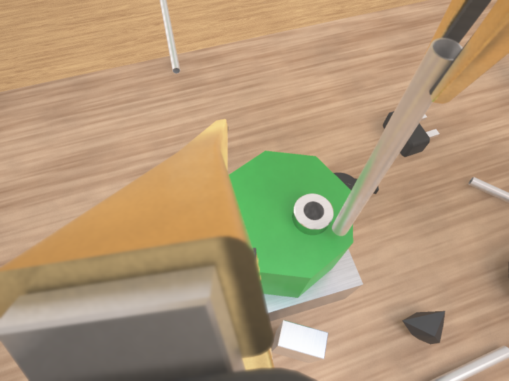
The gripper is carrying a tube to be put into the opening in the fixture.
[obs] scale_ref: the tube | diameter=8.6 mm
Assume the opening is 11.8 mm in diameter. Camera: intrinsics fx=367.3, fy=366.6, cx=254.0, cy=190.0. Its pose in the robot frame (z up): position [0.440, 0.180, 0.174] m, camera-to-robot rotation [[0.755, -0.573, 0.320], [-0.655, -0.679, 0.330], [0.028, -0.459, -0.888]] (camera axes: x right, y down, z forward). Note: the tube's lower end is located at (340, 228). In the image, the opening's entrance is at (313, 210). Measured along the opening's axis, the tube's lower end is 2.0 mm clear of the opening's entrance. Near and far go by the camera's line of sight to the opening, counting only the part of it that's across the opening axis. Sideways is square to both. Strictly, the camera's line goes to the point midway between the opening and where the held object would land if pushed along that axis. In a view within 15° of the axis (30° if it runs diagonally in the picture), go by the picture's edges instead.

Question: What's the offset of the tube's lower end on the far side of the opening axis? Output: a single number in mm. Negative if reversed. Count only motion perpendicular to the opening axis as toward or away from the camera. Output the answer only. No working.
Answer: -3.4
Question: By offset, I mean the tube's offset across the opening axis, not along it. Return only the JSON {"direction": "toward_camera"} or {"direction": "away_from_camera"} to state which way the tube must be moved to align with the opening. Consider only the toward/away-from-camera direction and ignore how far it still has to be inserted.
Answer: {"direction": "away_from_camera"}
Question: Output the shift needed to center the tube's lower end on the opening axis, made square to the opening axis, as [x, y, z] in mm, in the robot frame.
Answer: [-2.4, 17.2, 0.0]
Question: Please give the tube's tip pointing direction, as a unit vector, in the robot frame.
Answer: [-0.02, -0.02, -1.00]
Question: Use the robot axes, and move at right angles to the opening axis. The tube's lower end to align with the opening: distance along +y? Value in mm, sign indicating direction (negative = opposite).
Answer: 17.2
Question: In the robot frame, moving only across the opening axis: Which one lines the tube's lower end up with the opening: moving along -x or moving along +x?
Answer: -x
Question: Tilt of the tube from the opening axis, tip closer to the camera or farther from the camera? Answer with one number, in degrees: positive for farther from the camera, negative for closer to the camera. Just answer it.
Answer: -2
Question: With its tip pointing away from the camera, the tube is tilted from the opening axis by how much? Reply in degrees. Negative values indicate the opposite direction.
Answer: -2
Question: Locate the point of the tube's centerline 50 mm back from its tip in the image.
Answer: (367, 182)
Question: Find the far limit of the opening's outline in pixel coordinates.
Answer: (318, 202)
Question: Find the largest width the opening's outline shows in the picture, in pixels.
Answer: 21 px
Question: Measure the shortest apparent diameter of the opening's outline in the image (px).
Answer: 19 px
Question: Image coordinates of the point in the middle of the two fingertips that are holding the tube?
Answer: (433, 81)
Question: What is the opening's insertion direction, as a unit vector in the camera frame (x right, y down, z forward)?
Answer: [-0.03, 0.46, 0.89]
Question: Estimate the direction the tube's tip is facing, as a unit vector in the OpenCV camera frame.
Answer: [-0.03, 0.49, 0.87]
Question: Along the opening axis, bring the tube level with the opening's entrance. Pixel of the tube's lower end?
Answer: (339, 229)
